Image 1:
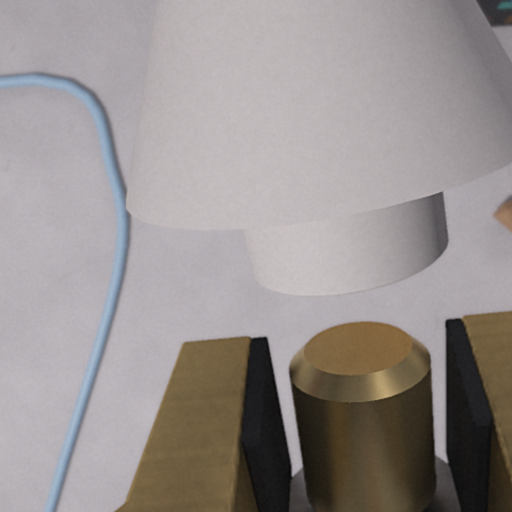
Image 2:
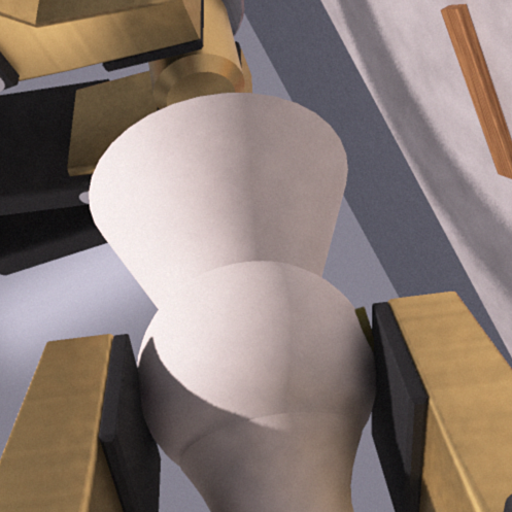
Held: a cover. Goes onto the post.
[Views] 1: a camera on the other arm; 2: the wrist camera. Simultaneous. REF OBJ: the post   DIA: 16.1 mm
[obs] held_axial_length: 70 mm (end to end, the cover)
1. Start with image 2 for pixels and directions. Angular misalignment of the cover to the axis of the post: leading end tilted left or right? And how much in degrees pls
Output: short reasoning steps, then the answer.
Leading end at (211, 147)
50 mm back along its center line: (267, 430)
If it were straight, that would be at (271, 440)
The difference has a component of 2.2 px left
At about 7.85 px/mm, that's 2.2 / 7.85 = 0.3 mm
Its rear end leans asin(0.3 / 50) = 0° that way
=> 0 deg
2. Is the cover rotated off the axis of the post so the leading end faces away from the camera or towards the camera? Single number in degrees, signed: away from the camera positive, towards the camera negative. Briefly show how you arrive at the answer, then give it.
Leading end at (211, 147)
50 mm back along its center line: (267, 430)
If it were straight, that would be at (271, 440)
The difference has a component of 8.9 px towards the camera
At about 2.21 px/mm, that's 8.9 / 2.21 = 4.0 mm
Its rear end leans asin(4.0 / 50) = 5° that way, so its leading end points away from the camera
=> 5
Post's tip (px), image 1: (357, 346)
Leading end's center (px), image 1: (350, 254)
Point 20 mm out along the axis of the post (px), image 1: (340, 170)
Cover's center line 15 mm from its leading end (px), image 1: (323, 109)
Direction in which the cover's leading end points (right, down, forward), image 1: [0.18, 0.89, 0.42]
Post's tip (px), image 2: (201, 98)
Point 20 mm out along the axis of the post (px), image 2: (219, 190)
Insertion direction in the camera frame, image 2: [-0.17, -0.86, 0.48]
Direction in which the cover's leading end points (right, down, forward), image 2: [-0.16, -0.82, 0.55]
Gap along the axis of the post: 11.0 mm
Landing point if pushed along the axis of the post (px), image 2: (201, 99)
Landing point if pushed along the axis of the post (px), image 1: (358, 346)
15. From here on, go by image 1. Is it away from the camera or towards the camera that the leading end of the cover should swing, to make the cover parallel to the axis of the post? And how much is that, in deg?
1 deg away
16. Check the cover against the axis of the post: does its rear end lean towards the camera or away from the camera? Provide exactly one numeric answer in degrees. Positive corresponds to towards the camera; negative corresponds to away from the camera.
-1
